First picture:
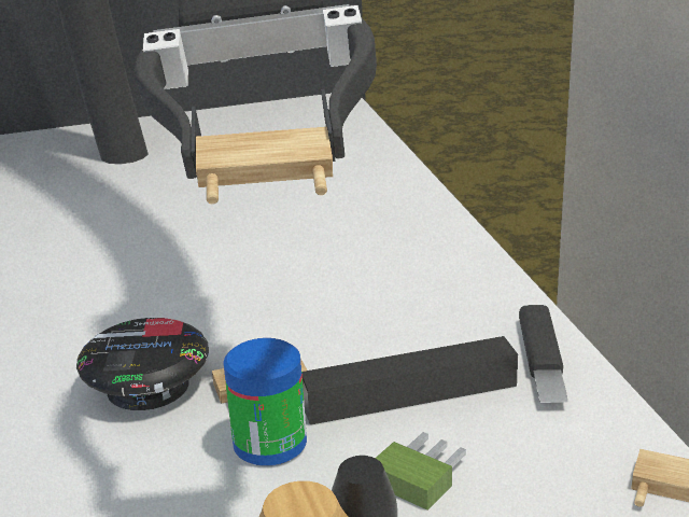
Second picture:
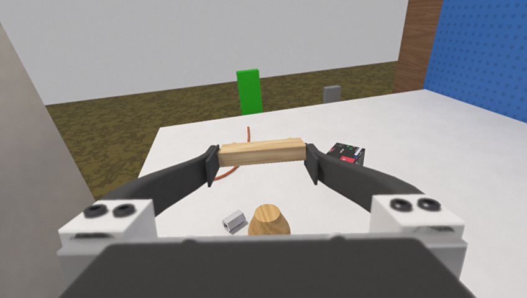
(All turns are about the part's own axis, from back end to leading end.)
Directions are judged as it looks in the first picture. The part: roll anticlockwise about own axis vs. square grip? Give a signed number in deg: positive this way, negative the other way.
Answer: -4

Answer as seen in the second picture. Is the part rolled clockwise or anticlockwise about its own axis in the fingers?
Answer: anticlockwise

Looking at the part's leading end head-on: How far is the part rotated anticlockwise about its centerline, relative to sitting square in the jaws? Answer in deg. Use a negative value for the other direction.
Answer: -4

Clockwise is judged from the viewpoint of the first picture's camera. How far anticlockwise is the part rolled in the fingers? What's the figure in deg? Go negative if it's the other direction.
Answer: -4
